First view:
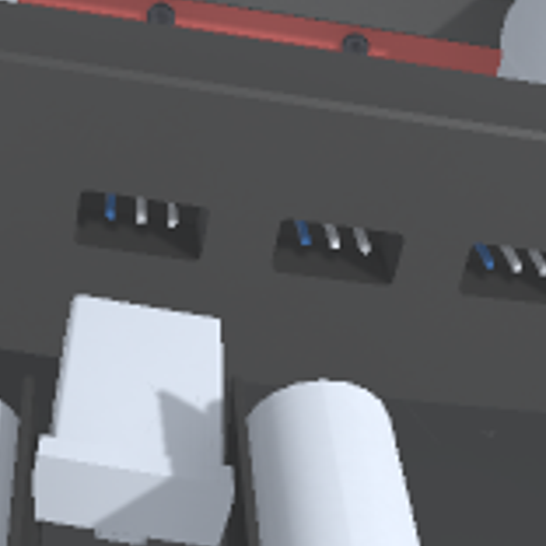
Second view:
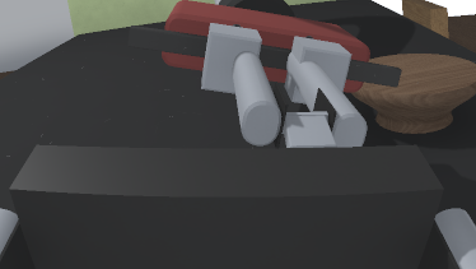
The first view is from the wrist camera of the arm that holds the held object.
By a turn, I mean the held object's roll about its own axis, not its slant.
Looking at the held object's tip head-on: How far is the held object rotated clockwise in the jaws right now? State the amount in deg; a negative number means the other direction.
-11

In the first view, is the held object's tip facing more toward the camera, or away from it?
away

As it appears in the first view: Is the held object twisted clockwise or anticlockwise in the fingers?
clockwise

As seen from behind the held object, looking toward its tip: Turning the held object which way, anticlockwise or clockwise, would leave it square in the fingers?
anticlockwise
